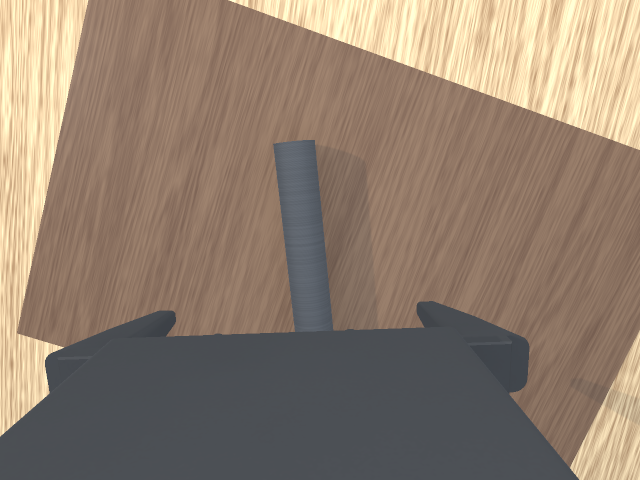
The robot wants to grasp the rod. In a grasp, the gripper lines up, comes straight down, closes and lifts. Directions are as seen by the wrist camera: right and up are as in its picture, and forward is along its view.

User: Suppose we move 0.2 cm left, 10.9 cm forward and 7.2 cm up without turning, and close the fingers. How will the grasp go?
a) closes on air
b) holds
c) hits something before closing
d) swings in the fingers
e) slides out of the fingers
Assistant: b

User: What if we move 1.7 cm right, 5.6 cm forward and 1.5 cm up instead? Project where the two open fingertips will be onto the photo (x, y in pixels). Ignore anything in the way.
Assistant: (245, 267) and (424, 260)

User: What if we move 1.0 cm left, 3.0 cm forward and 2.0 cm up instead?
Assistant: (177, 259) and (379, 252)

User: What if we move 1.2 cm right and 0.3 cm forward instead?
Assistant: (210, 315) and (446, 307)

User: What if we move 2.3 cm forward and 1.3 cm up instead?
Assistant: (193, 277) and (404, 270)
